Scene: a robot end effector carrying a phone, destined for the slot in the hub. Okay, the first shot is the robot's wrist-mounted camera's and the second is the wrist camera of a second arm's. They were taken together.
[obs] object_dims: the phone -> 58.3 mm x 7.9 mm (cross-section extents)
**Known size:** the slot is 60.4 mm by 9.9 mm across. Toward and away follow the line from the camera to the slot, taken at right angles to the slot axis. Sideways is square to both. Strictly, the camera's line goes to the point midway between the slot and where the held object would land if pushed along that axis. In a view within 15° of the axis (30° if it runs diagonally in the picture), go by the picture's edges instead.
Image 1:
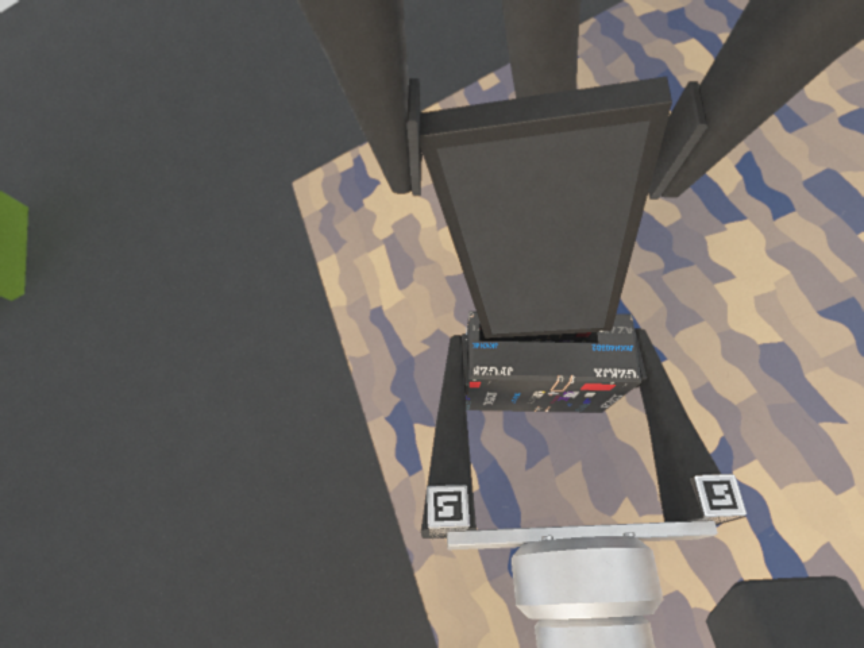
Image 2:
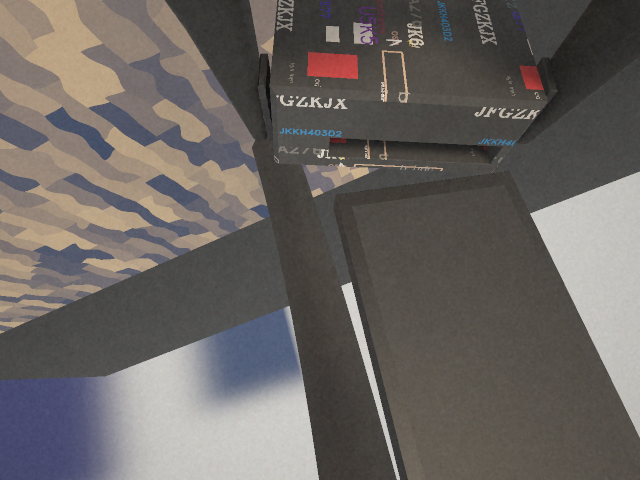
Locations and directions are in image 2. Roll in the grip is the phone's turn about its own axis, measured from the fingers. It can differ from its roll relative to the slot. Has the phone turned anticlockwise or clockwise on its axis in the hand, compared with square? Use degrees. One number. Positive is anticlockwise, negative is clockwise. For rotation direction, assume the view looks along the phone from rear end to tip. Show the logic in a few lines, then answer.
Across its tip, its midline runs from (334, 201) to (503, 177)
Square in the fingers, that would run from (334, 201) to (503, 177)
So it's rolled about 0°
So: 0

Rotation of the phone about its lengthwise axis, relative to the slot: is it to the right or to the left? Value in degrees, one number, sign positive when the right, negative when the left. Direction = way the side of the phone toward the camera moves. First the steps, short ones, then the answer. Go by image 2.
Across its tip, its midline runs from (334, 201) to (503, 177)
Matched to the slot, that would run from (334, 201) to (503, 177)
So it's rolled about 0°
So: 0

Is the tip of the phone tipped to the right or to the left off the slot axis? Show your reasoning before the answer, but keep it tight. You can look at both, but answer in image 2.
Tip at (421, 188)
50 mm back along its center line: (477, 342)
If it were straight, that would be at (440, 345)
The difference has a component of 37.6 px to the right
At about 3.89 px/mm, that's 37.6 / 3.89 = 9.7 mm
Its rear end leans asin(9.7 / 50) = 11° that way, so its tip points to the left
So: Left

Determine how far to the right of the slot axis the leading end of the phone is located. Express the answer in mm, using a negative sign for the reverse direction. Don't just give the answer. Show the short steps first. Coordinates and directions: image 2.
Tip at (421, 188), slot at (413, 151)
Gap along the axis ≈ 18.5 mm
Pushed straight in, it lands at (416, 143)
Its miss has a component of 3.5 px to the right
Scale that way ≈ 2.96 px/mm
Offset = 3.5 / 2.96 = 1.2 mm
So: 1.2

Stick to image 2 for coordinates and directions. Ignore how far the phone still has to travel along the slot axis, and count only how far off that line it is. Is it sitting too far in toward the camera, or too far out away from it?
Too far in toward the camera

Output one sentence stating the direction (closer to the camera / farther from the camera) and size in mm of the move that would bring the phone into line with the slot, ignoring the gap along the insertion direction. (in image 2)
Move it 4.1 mm farther from the camera.

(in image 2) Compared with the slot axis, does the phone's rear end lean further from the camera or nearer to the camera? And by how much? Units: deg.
Further, 4°
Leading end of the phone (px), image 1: (546, 327)
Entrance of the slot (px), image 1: (538, 332)
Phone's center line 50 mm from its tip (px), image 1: (544, 279)
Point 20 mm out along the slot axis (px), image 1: (545, 317)
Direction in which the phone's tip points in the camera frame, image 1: [0.21, 0.38, 0.90]
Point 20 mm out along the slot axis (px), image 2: (419, 199)
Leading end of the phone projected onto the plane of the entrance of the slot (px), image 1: (539, 340)

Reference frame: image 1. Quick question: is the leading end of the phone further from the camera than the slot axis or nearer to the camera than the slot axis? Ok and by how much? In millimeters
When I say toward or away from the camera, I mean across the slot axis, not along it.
Nearer, 3.7 mm

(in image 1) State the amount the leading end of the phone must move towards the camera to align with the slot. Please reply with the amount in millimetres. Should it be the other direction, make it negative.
-3.7

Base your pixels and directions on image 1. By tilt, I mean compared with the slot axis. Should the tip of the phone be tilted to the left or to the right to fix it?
The tip should be tilted to the left.

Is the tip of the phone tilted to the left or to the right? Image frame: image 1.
The tip is tilted to the right.
